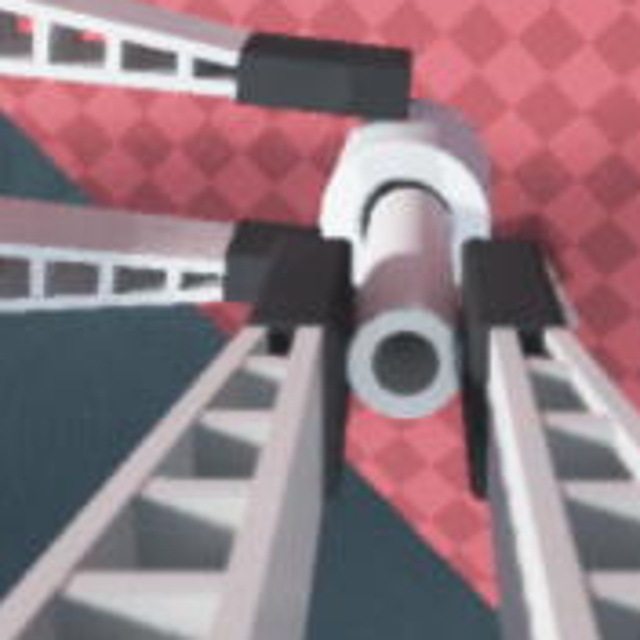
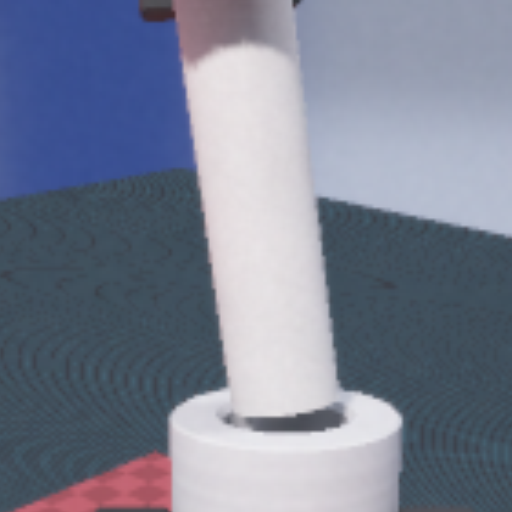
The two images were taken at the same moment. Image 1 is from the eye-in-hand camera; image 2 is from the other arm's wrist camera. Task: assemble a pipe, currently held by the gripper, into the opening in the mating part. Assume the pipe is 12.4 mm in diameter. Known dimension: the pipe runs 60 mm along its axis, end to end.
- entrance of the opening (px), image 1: (405,224)
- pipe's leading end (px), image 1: (410,226)
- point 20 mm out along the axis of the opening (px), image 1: (396,275)
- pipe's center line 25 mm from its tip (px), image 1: (408,271)
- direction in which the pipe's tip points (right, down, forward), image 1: [-0.01, -0.18, 0.98]
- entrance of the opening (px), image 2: (285,413)
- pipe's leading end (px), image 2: (285,402)
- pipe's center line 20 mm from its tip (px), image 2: (262,227)
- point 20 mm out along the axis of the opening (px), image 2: (287,237)
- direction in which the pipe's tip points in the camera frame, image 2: [0.13, 0.96, 0.26]
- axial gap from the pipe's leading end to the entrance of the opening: 1.0 mm
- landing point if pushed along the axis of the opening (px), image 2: (285,411)
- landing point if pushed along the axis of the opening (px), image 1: (410,224)
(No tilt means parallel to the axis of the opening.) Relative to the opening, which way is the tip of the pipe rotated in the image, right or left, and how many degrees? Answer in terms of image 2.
Right, 7.8 degrees
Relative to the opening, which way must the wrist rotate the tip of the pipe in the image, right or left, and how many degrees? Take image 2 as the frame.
Left, 7.8 degrees
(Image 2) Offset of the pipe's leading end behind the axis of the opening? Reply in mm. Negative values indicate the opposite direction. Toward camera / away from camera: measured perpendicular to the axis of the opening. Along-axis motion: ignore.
0.8
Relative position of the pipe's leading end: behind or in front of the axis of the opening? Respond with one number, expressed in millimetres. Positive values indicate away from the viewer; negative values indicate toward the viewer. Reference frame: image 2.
0.8
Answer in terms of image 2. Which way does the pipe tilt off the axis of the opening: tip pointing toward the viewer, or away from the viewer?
toward
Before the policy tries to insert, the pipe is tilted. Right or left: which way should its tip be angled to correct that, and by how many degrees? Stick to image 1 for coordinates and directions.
Right, 1.8 degrees
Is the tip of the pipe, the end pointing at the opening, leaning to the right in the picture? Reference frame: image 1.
No
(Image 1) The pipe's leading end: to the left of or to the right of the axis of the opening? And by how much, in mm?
0.8 mm right
